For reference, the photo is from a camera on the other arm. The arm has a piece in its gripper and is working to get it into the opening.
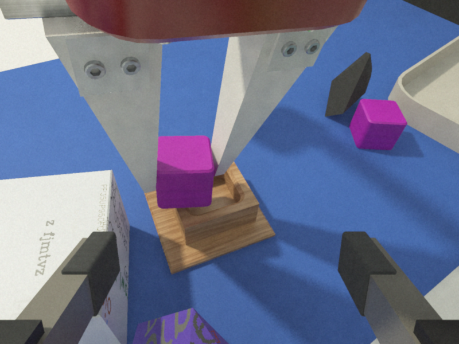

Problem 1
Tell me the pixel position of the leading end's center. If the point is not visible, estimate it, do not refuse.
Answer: [184, 189]

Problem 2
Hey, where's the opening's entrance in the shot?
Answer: [208, 186]

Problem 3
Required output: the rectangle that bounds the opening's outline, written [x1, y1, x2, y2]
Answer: [175, 161, 243, 214]

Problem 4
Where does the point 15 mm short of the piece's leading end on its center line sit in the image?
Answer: [183, 167]

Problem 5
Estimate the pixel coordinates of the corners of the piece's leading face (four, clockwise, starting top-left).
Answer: [160, 173], [205, 172], [209, 206], [159, 208]

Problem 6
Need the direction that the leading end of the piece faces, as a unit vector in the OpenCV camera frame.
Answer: [-0.09, 0.72, 0.69]

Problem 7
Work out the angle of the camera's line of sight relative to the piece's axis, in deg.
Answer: 43

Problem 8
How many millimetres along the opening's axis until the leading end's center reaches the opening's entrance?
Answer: 4 mm

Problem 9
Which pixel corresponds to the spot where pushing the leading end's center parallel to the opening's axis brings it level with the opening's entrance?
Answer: [184, 194]

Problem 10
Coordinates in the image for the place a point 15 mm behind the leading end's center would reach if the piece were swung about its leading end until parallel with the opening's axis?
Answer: [182, 168]

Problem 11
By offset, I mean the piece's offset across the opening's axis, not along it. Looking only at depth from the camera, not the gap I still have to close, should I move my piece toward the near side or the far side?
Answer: Toward the far side.

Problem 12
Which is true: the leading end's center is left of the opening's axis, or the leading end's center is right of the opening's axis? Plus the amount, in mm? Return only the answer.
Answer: 12 mm left

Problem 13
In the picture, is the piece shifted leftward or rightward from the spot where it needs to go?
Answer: It's shifted leftward.

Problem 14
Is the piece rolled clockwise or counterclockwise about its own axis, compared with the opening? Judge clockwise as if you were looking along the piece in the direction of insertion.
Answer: clockwise

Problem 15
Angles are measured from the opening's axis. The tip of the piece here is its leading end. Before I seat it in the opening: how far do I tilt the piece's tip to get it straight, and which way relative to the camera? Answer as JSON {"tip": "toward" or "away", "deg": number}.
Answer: {"tip": "away", "deg": 5}

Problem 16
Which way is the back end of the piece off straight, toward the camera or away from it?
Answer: Away from the camera, by 5°.

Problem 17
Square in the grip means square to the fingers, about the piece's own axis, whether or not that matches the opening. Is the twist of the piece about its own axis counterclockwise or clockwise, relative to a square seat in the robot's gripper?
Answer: clockwise
